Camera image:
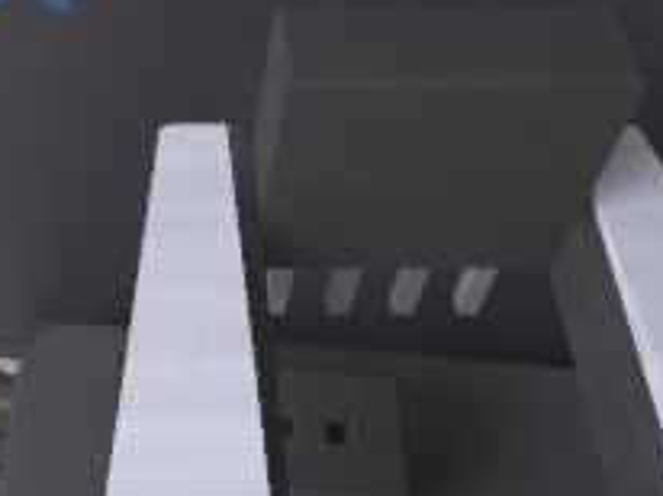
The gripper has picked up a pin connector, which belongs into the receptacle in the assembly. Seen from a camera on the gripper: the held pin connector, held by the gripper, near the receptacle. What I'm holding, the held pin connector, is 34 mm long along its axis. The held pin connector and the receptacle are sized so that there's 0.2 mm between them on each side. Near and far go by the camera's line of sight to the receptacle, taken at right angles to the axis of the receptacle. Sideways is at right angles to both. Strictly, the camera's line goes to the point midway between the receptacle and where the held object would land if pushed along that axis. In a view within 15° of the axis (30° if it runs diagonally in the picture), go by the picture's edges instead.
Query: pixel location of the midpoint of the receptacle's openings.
[257, 422]

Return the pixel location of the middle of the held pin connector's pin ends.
[368, 305]

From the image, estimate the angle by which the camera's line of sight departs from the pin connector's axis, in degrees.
29.1

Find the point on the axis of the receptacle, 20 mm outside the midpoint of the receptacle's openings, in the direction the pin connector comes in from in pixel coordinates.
[280, 324]

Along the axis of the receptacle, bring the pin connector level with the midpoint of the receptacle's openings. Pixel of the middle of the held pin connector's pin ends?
[327, 428]

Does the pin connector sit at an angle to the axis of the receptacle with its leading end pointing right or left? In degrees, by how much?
0.0°

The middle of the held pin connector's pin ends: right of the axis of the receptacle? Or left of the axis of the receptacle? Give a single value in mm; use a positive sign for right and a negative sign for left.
6.2

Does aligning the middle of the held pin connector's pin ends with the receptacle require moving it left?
Yes

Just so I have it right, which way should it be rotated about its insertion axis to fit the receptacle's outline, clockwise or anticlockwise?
Clockwise

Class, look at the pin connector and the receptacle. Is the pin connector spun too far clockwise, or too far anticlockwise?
anticlockwise

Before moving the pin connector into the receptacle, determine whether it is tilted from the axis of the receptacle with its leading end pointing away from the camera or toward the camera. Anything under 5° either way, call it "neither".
neither
